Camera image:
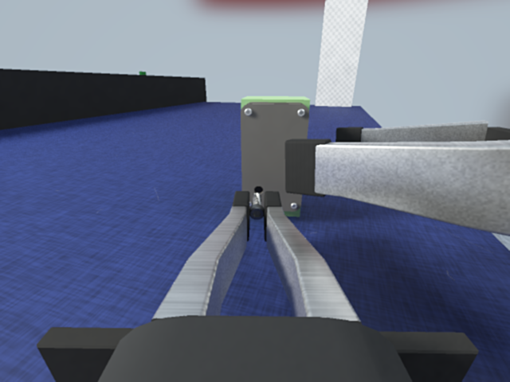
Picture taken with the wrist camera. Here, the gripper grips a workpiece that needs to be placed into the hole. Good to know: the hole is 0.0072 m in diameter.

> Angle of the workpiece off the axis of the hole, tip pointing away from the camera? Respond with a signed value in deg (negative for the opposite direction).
0.8

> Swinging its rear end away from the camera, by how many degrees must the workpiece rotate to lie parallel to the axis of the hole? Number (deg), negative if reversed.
0.8

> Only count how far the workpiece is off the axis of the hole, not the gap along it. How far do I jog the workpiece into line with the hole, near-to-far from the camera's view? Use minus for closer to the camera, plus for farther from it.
+1.4 mm

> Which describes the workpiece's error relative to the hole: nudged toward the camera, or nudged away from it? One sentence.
It's nudged toward the camera.

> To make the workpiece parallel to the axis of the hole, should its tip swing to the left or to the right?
Right

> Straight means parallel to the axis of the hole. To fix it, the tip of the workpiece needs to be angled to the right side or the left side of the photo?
It needs to be angled to the right side.
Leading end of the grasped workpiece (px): (257, 196)
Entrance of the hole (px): (258, 190)
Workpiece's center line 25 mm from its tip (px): (256, 213)
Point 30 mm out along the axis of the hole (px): (255, 208)
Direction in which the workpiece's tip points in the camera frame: [0.01, -0.40, 0.92]
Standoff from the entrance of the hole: 14.7 mm
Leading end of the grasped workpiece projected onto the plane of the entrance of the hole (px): (258, 188)
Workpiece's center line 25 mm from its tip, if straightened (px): (254, 213)
